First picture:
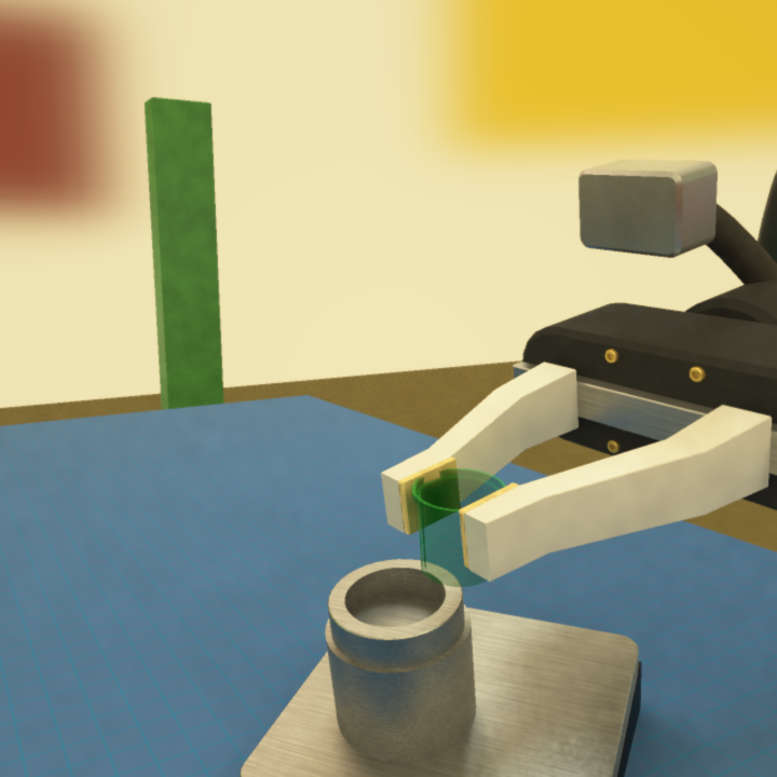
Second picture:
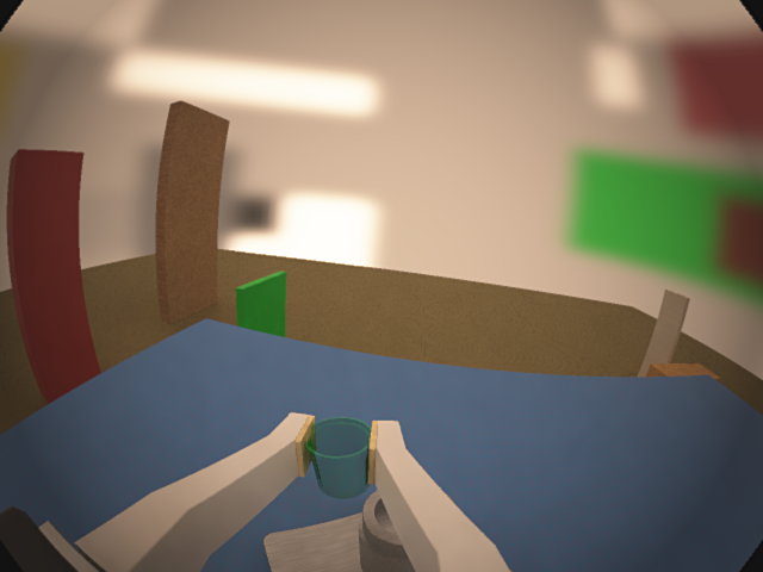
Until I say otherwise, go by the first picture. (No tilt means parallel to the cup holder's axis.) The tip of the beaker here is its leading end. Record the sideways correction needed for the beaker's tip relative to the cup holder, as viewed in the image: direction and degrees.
Right, 4°
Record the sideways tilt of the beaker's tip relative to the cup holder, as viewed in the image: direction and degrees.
Left, 4°
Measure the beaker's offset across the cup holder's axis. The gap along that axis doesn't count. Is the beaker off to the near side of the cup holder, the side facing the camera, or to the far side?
near
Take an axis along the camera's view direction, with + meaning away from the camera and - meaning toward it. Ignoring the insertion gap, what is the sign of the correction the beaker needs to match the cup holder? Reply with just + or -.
+
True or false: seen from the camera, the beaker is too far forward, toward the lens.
True
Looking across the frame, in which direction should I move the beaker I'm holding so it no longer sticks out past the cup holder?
To the left.
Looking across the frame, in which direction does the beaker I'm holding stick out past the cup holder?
To the right.
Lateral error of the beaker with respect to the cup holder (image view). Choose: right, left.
Right
